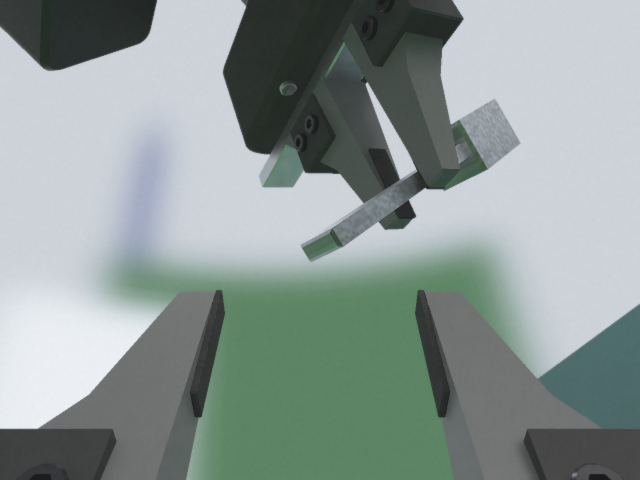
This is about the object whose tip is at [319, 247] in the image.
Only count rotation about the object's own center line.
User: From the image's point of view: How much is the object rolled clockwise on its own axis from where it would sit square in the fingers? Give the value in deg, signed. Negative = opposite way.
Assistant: 16
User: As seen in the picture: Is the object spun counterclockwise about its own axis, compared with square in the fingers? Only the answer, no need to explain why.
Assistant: no
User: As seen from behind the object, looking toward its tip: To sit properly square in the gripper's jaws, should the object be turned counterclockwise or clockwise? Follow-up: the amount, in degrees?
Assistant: clockwise, 16°
